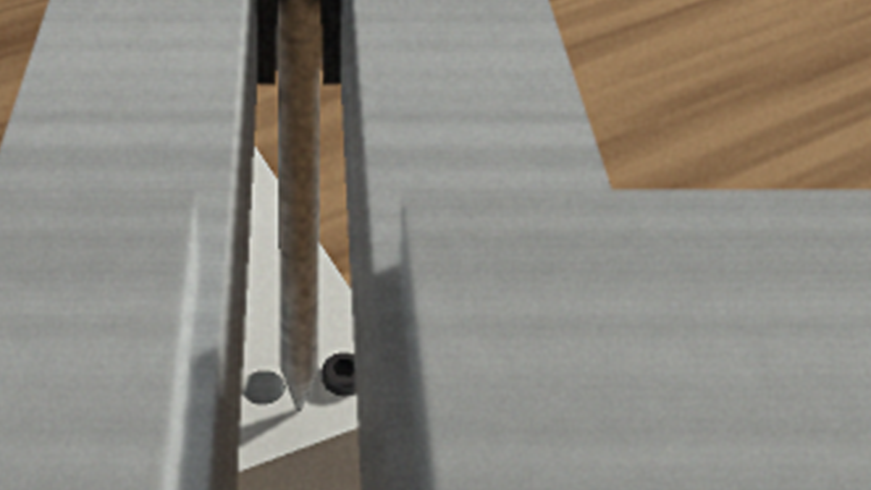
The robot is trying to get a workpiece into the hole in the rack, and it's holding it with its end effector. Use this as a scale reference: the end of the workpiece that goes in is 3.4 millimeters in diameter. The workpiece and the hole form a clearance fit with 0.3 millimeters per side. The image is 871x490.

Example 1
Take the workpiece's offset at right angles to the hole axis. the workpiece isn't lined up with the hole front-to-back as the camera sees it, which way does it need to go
back, away from the camera
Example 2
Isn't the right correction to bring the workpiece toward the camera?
No
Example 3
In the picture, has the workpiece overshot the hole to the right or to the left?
It has overshot to the right.
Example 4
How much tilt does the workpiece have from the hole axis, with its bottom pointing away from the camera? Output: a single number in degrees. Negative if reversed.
0.0
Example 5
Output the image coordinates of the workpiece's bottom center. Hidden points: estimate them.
[299, 409]
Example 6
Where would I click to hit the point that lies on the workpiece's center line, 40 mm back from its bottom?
[299, 25]
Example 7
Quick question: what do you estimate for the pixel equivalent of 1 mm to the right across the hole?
10.9
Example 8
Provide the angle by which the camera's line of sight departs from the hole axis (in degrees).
44.0°
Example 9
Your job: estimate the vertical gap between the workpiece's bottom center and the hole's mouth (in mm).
0.2 mm
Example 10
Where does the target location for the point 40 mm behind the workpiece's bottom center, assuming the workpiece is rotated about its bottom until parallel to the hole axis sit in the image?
[294, 25]
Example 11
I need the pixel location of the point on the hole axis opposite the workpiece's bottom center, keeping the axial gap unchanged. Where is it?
[263, 386]
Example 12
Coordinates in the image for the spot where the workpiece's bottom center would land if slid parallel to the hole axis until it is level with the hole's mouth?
[299, 410]
